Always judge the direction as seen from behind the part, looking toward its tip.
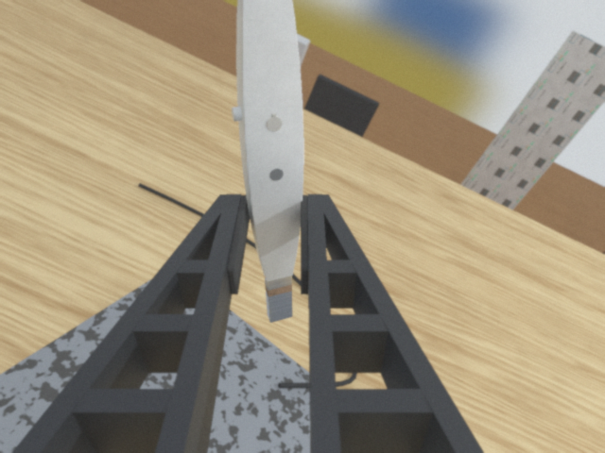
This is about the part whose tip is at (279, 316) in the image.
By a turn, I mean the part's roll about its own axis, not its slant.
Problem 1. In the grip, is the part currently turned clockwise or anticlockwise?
Anticlockwise

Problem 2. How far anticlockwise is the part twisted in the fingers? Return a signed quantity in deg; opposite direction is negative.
+19
